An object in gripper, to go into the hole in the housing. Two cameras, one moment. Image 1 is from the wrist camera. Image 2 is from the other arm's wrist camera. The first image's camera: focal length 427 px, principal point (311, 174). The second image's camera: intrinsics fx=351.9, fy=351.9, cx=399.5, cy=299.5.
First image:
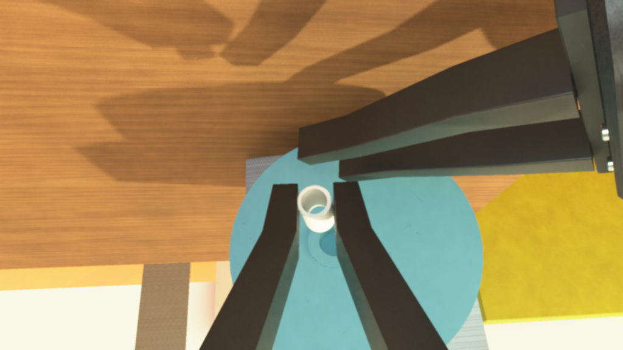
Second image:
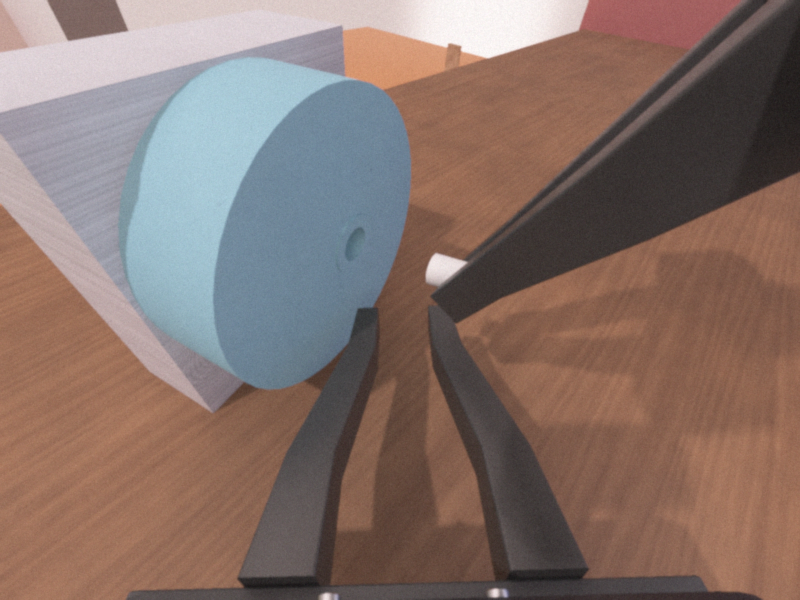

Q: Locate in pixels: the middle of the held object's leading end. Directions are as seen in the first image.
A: (319, 217)
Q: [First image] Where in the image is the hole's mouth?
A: (334, 240)
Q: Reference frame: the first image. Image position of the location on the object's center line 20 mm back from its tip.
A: (314, 203)
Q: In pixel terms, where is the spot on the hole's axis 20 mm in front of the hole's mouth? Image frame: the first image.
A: (331, 227)
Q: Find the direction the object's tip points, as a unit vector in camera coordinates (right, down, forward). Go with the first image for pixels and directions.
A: [0.11, 0.34, 0.93]
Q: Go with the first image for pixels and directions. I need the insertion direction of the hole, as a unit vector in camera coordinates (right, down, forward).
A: [0.12, 0.43, 0.90]
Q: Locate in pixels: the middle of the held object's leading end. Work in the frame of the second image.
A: (432, 268)
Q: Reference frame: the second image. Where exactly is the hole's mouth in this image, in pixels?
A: (355, 244)
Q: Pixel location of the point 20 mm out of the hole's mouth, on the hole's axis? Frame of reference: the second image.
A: (396, 260)
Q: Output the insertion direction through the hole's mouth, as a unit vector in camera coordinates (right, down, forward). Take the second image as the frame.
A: [-0.88, -0.38, 0.29]
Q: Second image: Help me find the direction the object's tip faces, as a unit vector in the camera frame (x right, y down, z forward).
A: [-0.88, -0.31, 0.36]
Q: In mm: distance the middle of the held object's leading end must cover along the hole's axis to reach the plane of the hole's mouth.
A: 34.7 mm
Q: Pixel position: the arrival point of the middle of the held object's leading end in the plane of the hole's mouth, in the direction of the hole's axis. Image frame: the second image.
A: (360, 240)
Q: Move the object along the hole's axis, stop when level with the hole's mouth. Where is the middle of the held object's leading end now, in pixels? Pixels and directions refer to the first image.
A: (327, 241)
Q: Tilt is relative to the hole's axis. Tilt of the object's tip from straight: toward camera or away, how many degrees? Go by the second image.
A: Away, 4°
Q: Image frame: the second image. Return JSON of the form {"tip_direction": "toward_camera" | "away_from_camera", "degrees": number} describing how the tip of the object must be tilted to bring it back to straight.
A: {"tip_direction": "toward_camera", "degrees": 4}
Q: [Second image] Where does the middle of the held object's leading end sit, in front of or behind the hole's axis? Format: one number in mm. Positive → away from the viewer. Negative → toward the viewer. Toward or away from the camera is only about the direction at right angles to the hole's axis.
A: 2.8
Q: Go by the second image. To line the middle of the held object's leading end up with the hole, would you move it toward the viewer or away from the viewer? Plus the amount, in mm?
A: Toward, 2.8 mm
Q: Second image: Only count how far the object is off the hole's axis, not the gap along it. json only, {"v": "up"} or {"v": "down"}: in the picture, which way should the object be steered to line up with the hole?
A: {"v": "down"}
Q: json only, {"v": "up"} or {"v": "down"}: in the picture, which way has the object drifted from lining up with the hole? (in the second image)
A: {"v": "up"}
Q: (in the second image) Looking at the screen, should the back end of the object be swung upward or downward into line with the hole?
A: downward
